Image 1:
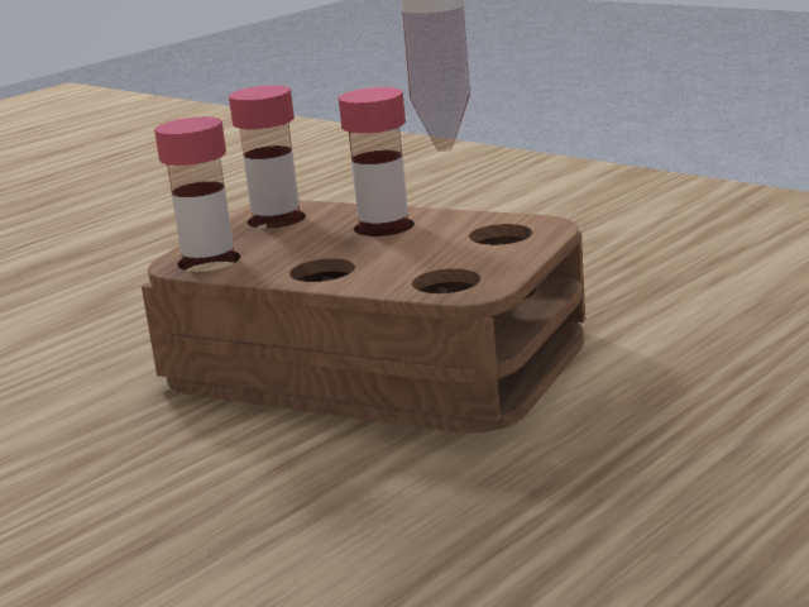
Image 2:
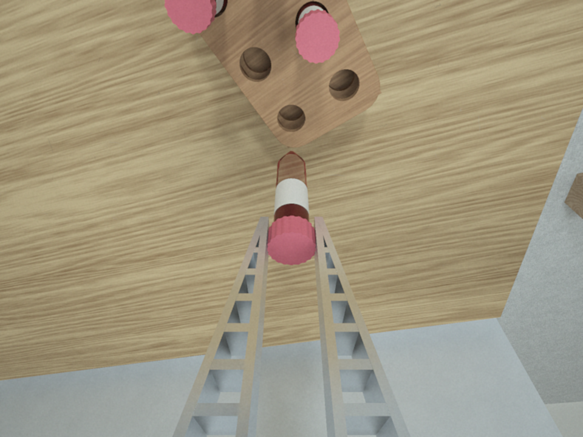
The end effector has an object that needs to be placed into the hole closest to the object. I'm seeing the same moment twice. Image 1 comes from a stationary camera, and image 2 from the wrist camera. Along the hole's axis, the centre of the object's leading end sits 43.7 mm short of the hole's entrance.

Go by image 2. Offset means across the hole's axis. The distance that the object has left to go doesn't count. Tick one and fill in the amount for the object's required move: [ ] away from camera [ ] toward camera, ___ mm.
Toward camera, 5 mm

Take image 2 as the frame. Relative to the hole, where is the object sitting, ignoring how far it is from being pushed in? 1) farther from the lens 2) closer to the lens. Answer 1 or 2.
1

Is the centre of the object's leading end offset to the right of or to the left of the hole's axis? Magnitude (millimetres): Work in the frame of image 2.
0 mm
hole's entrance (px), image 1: (446, 280)
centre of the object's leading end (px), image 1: (444, 149)
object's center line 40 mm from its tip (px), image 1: (433, 16)
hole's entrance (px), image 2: (291, 118)
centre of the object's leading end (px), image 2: (291, 153)
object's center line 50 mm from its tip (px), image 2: (291, 200)
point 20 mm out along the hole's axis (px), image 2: (291, 130)
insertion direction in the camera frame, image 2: [0.00, -0.67, 0.74]
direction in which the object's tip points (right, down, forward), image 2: [0.00, -0.67, 0.74]
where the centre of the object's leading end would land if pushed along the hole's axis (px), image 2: (291, 125)
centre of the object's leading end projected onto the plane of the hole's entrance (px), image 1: (455, 285)
